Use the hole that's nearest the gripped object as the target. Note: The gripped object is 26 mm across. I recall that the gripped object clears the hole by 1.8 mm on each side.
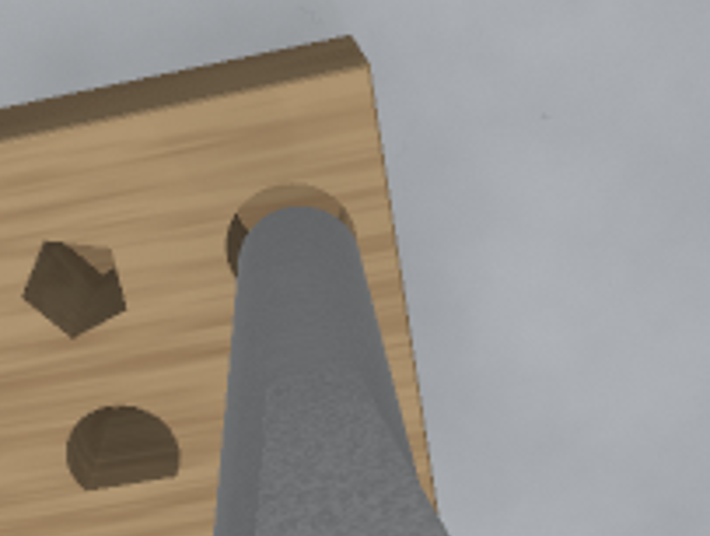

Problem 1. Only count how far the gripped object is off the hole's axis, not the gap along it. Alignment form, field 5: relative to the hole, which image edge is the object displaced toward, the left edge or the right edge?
Right edge
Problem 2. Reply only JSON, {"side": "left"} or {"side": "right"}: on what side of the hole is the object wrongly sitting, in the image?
{"side": "right"}
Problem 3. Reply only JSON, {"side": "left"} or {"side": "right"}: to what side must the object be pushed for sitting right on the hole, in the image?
{"side": "left"}
